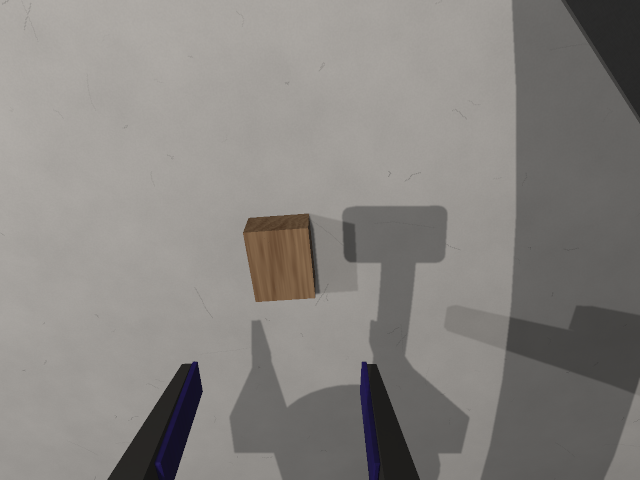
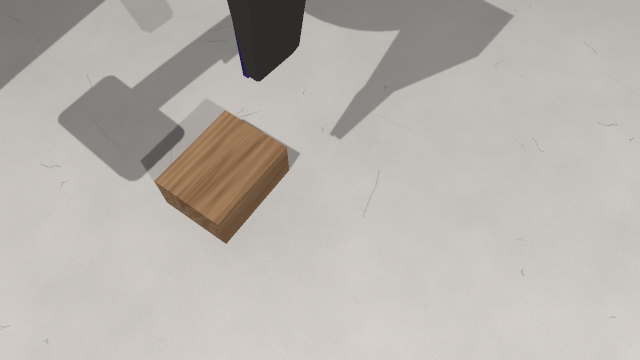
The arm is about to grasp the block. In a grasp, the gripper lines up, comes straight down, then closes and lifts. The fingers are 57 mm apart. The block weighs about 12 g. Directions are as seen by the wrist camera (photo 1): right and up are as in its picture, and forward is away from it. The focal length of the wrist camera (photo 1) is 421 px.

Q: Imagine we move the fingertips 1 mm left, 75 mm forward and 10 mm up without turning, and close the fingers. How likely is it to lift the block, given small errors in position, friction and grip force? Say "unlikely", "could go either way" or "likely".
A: unlikely
